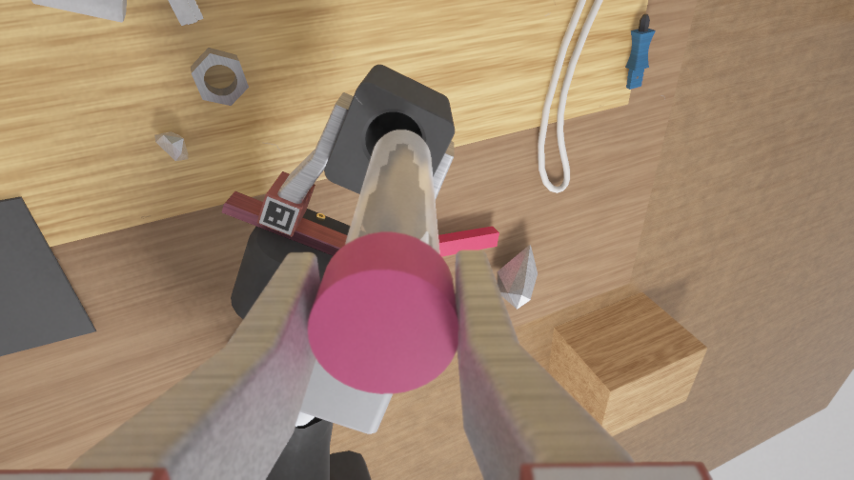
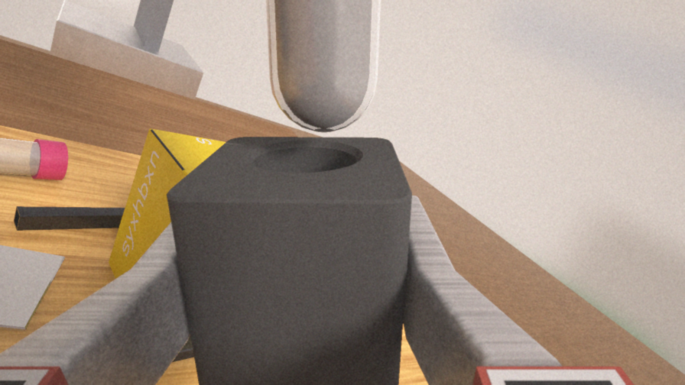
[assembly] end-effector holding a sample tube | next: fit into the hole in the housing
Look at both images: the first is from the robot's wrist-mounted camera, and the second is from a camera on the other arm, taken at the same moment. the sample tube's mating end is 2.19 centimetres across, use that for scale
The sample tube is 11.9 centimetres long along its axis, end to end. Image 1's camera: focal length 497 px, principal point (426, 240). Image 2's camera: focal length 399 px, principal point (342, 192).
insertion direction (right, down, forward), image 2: [0.00, 0.93, 0.36]
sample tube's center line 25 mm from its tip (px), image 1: (400, 171)
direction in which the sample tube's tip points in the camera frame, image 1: [-0.02, -0.43, 0.90]
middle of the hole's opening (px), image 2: (304, 154)

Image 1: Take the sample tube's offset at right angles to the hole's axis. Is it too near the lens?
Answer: No

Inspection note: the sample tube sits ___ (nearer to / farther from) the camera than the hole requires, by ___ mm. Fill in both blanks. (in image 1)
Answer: Farther from, 2 mm

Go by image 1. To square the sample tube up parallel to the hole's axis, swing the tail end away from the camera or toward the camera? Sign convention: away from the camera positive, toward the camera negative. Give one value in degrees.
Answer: +1
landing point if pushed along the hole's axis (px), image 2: (324, 155)
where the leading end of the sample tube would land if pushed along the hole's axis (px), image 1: (402, 148)
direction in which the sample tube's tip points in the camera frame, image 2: [-0.01, 0.94, 0.34]

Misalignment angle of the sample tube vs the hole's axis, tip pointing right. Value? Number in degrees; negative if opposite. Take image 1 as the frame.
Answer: -1
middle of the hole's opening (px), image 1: (393, 141)
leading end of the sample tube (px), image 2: (323, 130)
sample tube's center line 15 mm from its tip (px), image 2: (323, 56)
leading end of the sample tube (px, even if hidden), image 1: (402, 152)
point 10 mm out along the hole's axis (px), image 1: (392, 148)
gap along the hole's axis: 6 mm
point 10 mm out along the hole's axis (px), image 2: (303, 108)

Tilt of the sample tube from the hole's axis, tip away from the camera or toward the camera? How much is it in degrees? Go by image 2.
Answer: 1° toward

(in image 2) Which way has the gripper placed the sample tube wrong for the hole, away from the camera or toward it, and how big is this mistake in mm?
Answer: Toward the camera, 1 mm.

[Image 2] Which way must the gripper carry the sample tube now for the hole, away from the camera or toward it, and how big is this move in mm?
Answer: Away from the camera, 1 mm.
